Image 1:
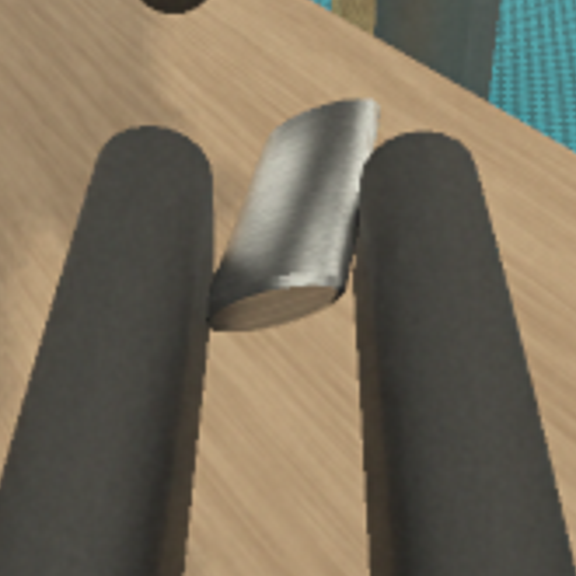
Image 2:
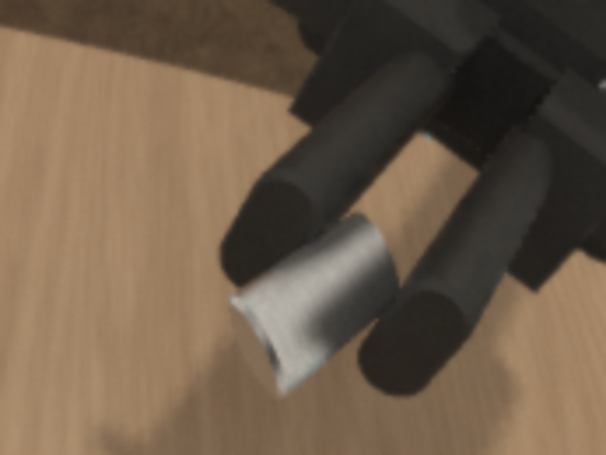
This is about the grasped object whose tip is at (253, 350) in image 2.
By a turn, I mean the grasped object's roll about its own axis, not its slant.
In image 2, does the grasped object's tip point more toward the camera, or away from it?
toward

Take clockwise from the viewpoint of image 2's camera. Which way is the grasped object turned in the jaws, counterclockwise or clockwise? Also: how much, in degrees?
clockwise, 30 deg

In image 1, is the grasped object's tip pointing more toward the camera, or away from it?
away
